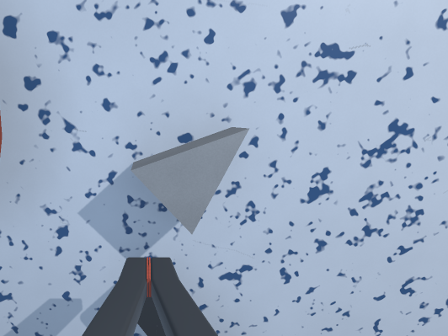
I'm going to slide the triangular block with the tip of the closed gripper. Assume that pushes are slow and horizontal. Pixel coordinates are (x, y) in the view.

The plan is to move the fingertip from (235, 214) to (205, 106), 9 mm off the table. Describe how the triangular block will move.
It slides, and turns counterclockwise by about 40° (seen from above).

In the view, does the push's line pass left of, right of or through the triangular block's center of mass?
Right of it

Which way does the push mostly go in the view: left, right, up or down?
up
